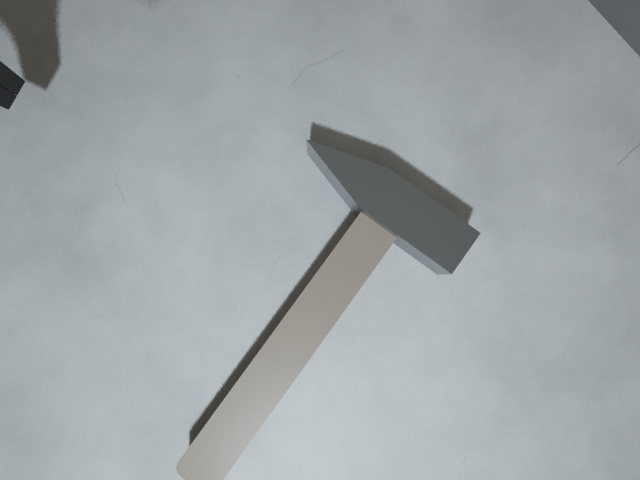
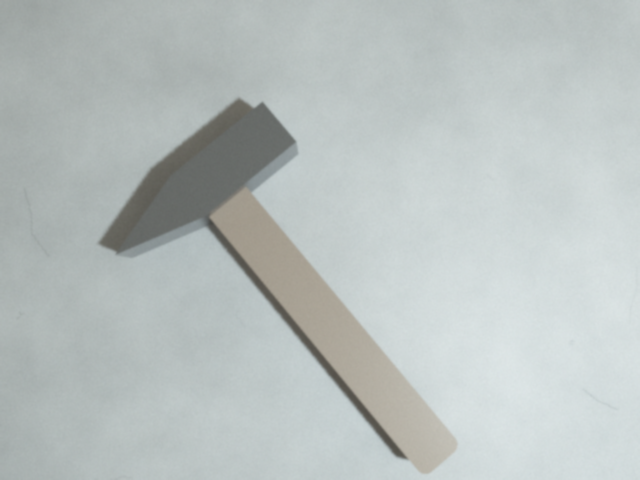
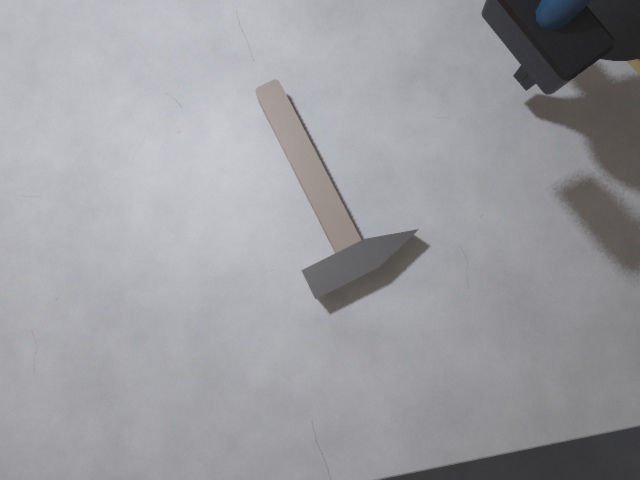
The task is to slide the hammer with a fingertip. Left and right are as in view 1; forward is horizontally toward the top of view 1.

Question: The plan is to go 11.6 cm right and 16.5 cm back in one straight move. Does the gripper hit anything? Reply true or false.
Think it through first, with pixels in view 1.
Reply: Path of the gripper's tip: [4, 89] to [246, 459]
Height above the table: 3.1 cm to 3.1 cm
Nothing is in the way.
Answer: false
